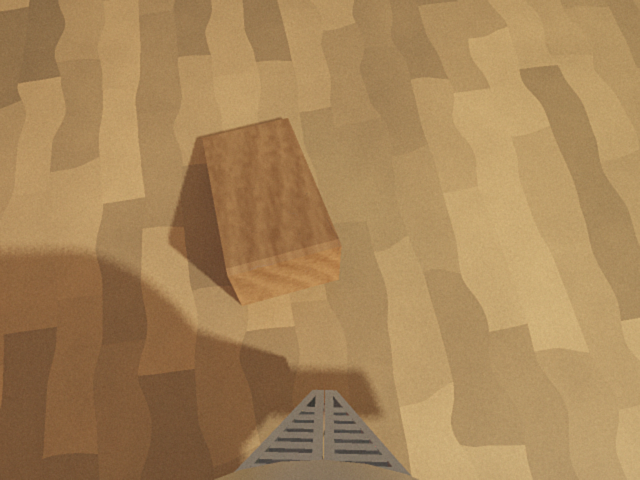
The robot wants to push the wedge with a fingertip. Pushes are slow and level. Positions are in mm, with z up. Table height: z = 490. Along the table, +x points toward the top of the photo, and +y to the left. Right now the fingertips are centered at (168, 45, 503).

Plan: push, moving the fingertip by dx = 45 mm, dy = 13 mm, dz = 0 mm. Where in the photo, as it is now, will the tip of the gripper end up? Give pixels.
(276, 227)

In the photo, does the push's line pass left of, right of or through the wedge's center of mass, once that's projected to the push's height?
Through it

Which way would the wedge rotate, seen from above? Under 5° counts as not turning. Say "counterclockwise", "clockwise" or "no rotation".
no rotation
